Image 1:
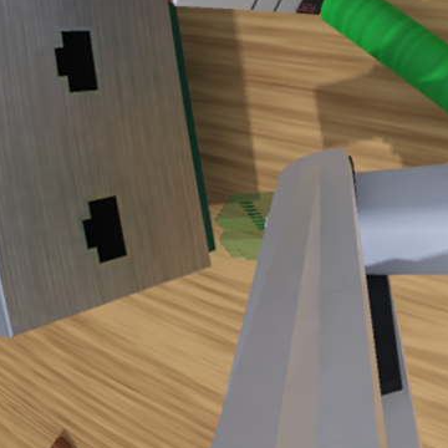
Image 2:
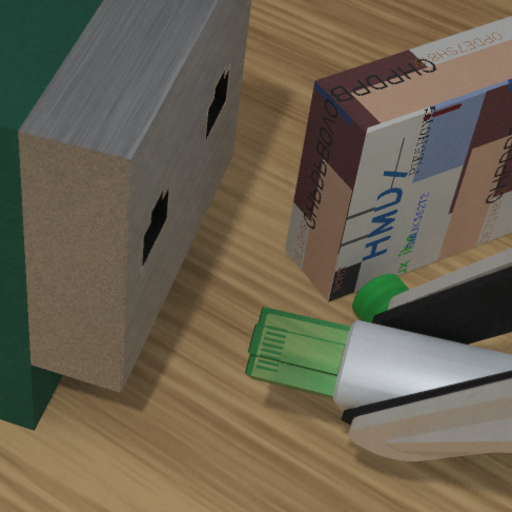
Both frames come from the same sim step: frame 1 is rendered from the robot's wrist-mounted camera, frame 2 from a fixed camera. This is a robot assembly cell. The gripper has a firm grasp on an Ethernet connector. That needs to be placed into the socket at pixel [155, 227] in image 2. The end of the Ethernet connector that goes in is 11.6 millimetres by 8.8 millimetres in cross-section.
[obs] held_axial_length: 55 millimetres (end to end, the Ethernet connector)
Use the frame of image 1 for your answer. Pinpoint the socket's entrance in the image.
(107, 229)
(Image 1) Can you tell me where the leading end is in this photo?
(238, 228)
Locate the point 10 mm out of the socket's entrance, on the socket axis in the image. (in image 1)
(140, 226)
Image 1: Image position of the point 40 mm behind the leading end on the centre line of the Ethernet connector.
(412, 221)
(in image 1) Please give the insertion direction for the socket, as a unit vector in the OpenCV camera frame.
[-0.83, 0.07, 0.56]
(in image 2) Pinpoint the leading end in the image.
(256, 342)
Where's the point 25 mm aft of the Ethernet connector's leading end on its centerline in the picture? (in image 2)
(407, 379)
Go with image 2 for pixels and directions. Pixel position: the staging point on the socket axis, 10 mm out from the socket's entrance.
(213, 243)
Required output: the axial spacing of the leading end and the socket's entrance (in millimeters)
20.1 mm
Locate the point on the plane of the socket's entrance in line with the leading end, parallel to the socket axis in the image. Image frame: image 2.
(143, 309)
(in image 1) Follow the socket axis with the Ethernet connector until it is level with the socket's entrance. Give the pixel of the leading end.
(168, 233)
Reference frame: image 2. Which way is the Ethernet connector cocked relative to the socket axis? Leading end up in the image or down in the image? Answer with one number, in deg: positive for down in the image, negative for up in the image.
+3
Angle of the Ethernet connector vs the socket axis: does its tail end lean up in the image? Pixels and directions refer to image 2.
yes
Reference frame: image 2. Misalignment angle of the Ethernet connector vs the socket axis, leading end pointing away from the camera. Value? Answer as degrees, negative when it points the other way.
+4
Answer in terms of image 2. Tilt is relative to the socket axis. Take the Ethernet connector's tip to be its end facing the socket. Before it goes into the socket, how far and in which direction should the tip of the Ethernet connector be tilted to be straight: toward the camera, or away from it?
4° toward the camera
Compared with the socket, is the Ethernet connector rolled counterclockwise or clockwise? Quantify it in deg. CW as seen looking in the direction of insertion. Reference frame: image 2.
counterclockwise, 34°
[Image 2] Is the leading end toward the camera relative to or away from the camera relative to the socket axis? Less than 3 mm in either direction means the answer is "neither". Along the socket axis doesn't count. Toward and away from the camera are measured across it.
away
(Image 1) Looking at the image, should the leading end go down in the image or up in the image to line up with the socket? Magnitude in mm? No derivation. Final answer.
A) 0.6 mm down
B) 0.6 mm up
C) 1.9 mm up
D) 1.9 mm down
C
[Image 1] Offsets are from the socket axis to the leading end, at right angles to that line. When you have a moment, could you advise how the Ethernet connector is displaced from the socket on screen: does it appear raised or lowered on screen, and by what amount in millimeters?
Lowered, 1.9 mm
